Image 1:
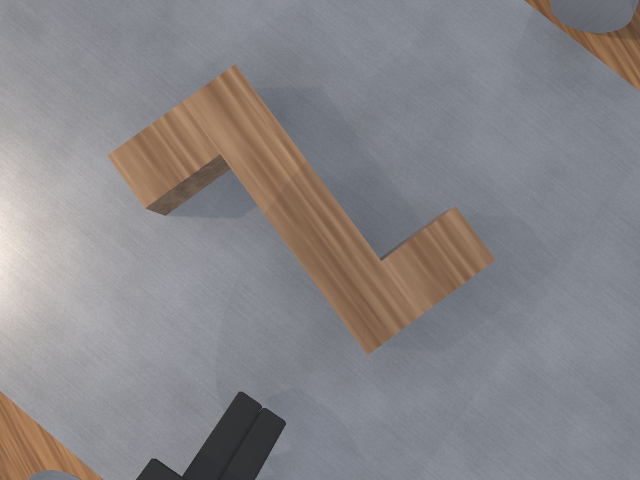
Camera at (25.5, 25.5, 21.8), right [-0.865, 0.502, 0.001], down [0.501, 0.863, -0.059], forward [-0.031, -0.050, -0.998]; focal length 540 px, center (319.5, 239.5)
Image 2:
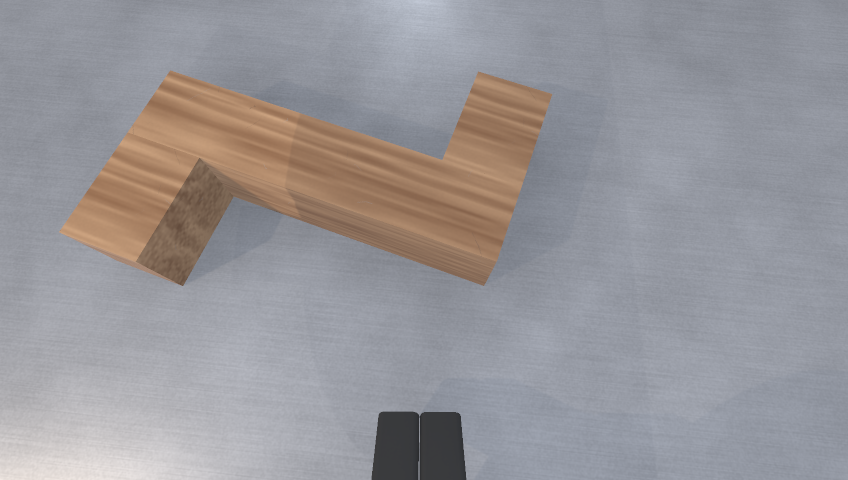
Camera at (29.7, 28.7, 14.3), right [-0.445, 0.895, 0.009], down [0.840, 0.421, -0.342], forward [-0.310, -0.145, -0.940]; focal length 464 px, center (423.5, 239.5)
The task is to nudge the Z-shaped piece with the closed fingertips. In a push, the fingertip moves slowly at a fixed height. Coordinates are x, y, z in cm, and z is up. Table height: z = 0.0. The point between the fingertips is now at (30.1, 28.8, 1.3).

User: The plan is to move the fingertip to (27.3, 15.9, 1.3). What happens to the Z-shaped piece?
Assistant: It slides, and turns clockwise by about 30° (seen from above).

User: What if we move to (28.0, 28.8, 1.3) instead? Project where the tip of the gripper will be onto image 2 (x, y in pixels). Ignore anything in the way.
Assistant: (453, 351)

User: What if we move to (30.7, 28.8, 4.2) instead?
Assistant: (405, 459)

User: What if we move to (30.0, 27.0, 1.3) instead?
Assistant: (358, 390)
